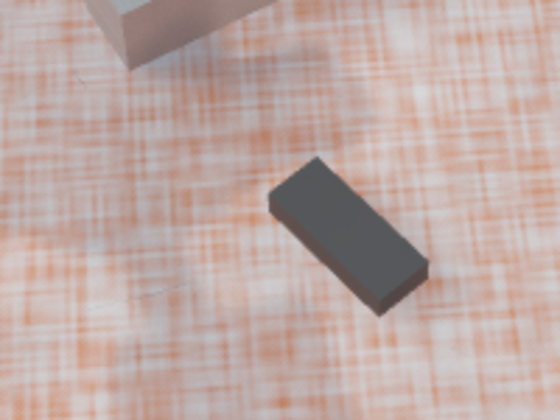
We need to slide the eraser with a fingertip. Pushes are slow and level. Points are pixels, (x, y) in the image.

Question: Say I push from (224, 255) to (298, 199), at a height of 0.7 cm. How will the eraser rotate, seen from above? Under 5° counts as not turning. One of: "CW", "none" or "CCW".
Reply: CW
